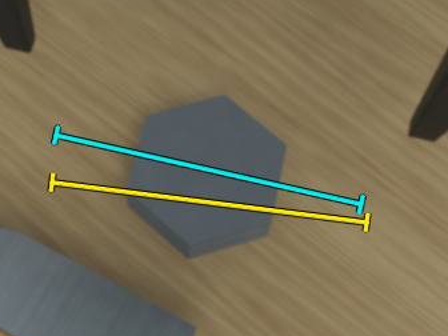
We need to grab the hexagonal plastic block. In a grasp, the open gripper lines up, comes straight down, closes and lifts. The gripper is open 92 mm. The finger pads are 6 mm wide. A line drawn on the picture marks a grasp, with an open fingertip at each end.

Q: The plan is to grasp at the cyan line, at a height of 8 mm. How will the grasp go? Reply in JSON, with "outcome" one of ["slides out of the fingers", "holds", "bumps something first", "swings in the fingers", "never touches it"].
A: {"outcome": "holds"}
